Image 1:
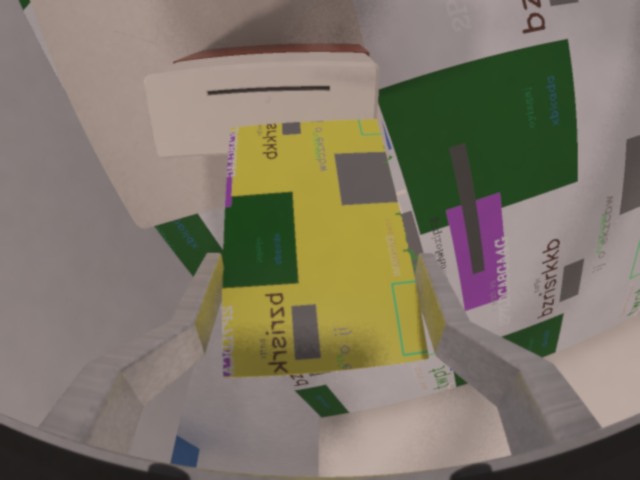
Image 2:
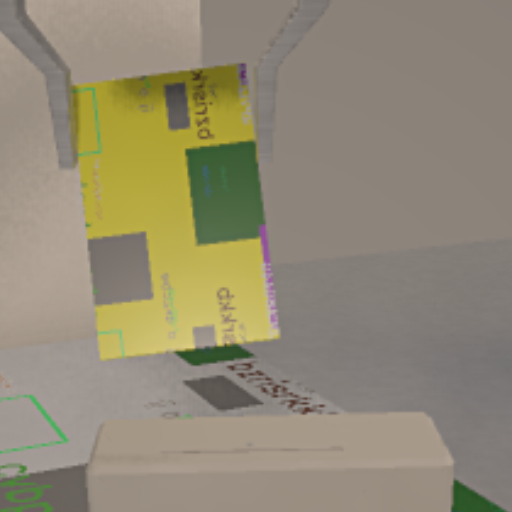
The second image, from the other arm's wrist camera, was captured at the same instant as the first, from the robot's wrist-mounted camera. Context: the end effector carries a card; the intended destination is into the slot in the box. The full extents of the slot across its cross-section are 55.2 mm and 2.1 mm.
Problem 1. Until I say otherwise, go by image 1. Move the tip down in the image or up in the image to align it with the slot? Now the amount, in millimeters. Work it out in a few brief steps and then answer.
Tip at [304, 122], slot at [267, 89]
Gap along the axis ≈ 30.2 mm
Pushed straight in, it lands at [307, 102]
Its miss has a component of 13.5 px down in the image
Scale that way ≈ 2.15 px/mm
Offset = 13.5 / 2.15 = 6.3 mm
=> up, 6.3 mm
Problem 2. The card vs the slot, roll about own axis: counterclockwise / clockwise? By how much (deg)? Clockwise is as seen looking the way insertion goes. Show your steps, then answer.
Across its tip, its midline runs from [234, 127] to [372, 119]
Matched to the slot, that would run from [234, 127] to [372, 119]
So it's rolled about 0°
=> 0 degrees
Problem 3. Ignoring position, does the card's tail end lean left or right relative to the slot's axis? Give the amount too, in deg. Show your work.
Tip at [304, 122]
50 mm back along its center line: [315, 245]
If it were straight, that would be at [295, 184]
The difference has a component of 17.8 px right
At about 3.8 px/mm, that's 17.8 / 3.8 = 4.7 mm
Its tail end leans asin(4.7 / 50) = 5° that way, so its tip points left
=> right, 5 degrees
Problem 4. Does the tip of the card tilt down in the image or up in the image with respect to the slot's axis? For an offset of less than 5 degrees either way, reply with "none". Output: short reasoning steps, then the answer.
Tip at [304, 122]
50 mm back along its center line: [315, 245]
If it were straight, that would be at [295, 184]
The difference has a component of 72.0 px down in the image
At about 3.19 px/mm, that's 72.0 / 3.19 = 22.6 mm
Its tail end leans asin(22.6 / 50) = 27° that way, so its tip points up in the image
=> up
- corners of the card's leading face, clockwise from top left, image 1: [234, 126], [373, 118], [372, 120], [234, 128]
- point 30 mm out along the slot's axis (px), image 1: [255, 106]
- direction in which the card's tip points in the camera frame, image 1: [-0.09, -0.89, 0.44]
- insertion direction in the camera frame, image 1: [0.00, -0.60, 0.80]
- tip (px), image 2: [190, 349]
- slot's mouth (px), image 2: [251, 449]
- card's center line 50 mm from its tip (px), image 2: [171, 187]
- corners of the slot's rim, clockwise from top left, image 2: [161, 450], [340, 446], [341, 448], [160, 453]
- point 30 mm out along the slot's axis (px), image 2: [249, 354]
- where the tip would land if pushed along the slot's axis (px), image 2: [193, 443]
